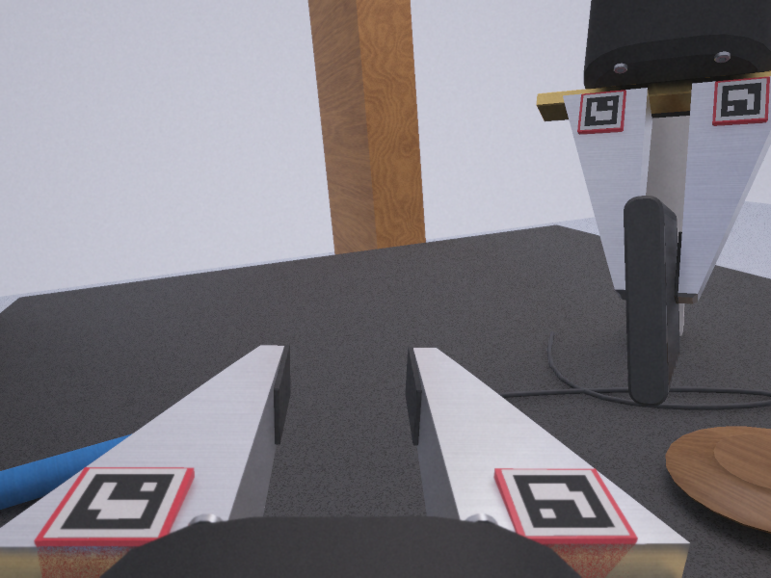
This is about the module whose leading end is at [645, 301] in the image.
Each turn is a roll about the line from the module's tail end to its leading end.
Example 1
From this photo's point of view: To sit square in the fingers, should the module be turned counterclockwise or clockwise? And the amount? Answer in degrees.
4° clockwise

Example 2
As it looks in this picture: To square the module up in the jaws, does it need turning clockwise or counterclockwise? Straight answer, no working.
Clockwise

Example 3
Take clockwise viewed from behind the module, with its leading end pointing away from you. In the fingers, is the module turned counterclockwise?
No
